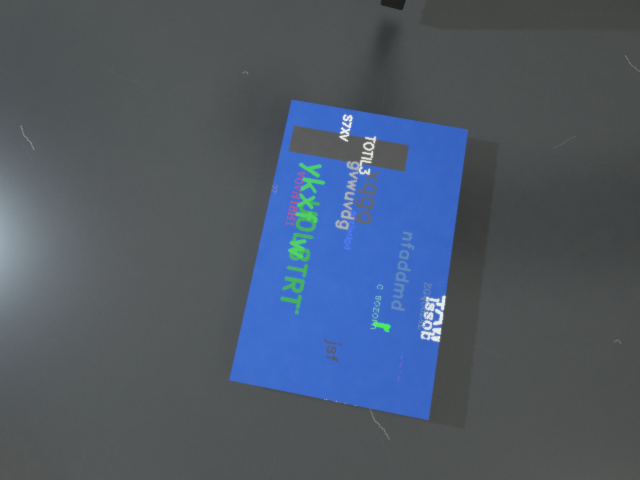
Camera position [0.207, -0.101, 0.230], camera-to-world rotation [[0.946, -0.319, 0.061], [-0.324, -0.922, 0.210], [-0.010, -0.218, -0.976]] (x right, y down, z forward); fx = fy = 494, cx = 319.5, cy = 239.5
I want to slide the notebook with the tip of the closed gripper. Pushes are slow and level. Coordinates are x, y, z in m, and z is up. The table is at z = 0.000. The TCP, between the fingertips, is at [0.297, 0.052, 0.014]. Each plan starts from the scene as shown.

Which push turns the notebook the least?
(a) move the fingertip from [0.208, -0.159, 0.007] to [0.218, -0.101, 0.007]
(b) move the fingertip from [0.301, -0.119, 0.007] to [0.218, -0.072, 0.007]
(a)

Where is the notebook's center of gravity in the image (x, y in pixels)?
[354, 250]

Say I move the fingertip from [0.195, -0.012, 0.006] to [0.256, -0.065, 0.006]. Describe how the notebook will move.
It slides, and turns clockwise by about 25° (seen from above).

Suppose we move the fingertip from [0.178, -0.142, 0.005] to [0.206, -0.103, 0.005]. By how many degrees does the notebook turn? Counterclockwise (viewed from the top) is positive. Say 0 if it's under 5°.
0

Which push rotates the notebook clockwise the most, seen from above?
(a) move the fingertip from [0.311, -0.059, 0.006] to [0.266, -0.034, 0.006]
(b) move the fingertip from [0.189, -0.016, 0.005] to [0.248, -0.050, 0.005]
(b)
